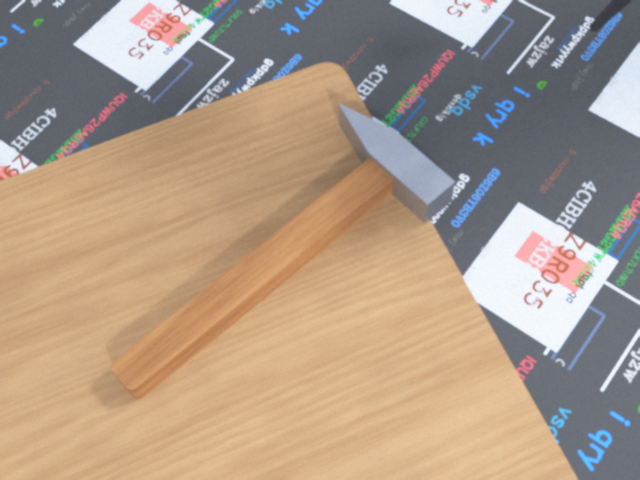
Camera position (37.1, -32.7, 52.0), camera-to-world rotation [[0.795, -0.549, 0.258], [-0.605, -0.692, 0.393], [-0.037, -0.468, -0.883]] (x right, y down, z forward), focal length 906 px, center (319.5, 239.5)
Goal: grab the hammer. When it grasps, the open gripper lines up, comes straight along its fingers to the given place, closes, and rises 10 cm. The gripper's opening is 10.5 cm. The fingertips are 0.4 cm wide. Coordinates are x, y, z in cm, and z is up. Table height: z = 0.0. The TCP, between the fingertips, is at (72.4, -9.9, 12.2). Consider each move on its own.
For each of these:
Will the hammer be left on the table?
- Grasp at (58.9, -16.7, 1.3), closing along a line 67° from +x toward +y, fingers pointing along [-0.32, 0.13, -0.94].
Yes.
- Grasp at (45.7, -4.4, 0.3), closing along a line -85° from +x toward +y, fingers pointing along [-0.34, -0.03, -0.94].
Yes.
